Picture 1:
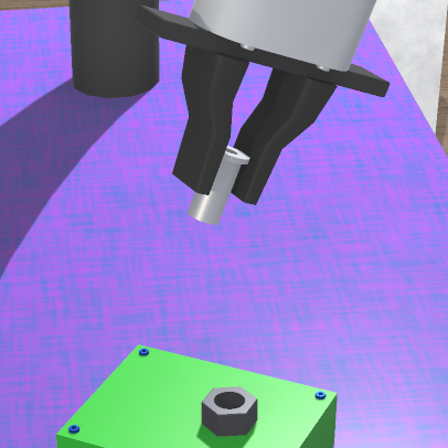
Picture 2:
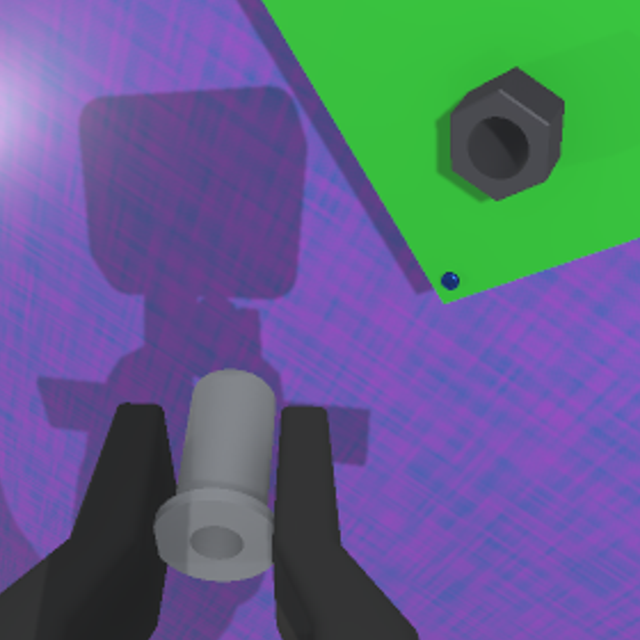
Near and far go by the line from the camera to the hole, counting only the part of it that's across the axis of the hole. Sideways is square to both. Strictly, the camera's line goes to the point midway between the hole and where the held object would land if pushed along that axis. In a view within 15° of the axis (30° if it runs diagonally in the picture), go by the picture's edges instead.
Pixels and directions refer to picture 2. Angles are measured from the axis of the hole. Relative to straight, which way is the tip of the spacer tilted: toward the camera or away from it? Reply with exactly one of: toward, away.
away
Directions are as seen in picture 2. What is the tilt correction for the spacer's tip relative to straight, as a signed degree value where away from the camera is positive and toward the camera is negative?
-12.6°
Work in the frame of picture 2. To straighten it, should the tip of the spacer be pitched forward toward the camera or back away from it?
The tip should be pitched forward toward the camera.
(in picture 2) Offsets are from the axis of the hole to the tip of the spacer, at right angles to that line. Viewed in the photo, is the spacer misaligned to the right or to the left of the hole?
Left
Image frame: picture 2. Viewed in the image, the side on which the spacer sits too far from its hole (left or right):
Left
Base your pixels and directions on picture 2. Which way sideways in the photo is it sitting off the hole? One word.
left
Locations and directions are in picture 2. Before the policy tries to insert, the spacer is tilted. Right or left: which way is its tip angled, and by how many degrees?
Left, 20.9 degrees
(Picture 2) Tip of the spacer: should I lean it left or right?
Right.
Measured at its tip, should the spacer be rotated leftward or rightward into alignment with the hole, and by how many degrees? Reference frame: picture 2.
Rightward, 20.9°
